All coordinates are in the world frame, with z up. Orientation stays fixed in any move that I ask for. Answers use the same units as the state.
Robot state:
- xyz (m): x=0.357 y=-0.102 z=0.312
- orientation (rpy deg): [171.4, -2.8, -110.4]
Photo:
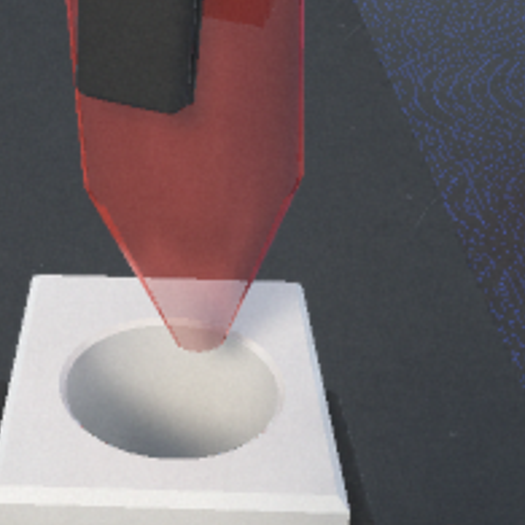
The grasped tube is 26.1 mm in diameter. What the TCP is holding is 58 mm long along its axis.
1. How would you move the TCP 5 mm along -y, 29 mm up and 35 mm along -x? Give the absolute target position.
x=0.322 y=-0.107 z=0.341
